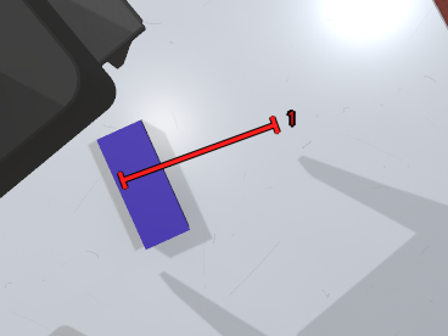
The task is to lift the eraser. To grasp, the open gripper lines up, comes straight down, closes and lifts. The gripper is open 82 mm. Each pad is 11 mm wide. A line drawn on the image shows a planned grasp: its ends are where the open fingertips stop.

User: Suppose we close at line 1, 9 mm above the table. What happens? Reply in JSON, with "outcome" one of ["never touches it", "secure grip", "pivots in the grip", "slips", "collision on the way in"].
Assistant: {"outcome": "collision on the way in"}
